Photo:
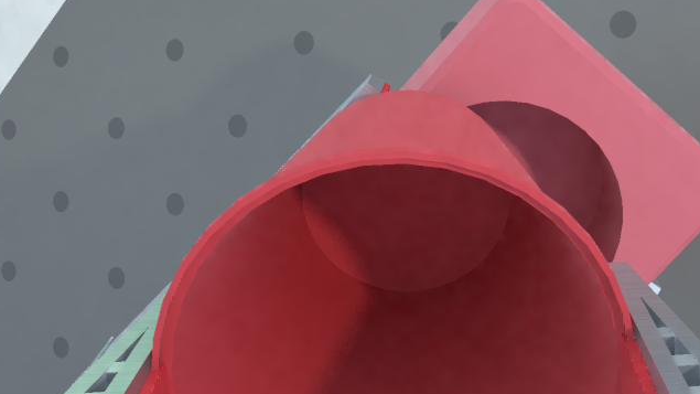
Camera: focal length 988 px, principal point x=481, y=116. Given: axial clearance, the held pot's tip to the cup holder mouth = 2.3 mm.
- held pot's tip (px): x=407, y=194
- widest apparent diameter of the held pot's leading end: 217 px
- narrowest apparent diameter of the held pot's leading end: 201 px
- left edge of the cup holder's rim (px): x=380, y=224
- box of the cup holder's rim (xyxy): [380, 101, 622, 331]
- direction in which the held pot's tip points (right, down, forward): [-0.05, -0.28, 0.96]
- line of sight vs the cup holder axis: 20 degrees
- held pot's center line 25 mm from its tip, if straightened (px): x=402, y=233
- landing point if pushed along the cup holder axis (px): x=407, y=191
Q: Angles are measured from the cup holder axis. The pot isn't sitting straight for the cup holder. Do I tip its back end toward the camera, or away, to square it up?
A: Toward
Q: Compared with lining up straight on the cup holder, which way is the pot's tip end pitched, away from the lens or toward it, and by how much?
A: Toward the lens, 3°
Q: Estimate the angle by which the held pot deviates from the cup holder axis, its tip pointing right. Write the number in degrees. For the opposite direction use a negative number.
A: -1
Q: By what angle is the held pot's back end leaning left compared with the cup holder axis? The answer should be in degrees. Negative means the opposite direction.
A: -1
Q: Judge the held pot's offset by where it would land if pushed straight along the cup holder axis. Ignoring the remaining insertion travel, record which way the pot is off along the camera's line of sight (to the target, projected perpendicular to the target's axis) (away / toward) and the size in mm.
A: Toward, 7 mm
